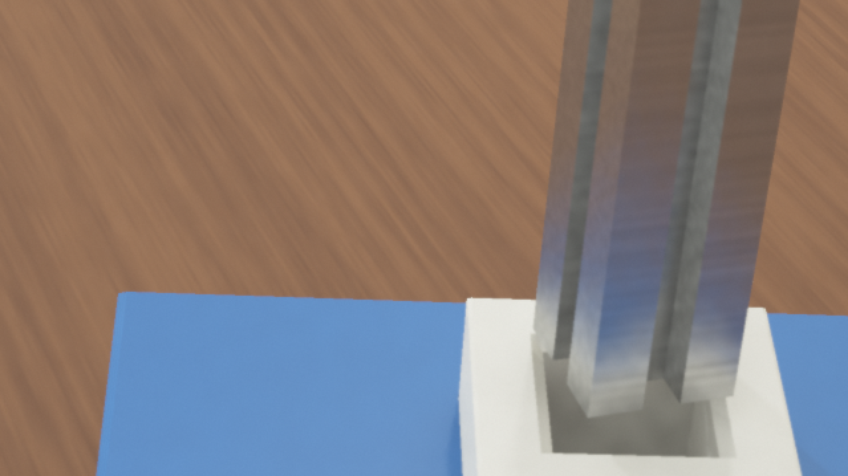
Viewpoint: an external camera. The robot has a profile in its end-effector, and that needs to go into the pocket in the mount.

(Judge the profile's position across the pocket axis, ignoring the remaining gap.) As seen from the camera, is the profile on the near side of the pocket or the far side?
far
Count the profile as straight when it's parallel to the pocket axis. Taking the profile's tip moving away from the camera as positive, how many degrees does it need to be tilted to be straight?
2°
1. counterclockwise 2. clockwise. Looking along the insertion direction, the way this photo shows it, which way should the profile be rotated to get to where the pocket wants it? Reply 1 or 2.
2
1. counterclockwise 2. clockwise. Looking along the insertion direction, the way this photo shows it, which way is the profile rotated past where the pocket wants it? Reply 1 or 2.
1
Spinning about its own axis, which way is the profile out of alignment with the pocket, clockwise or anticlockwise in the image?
It's out anticlockwise.
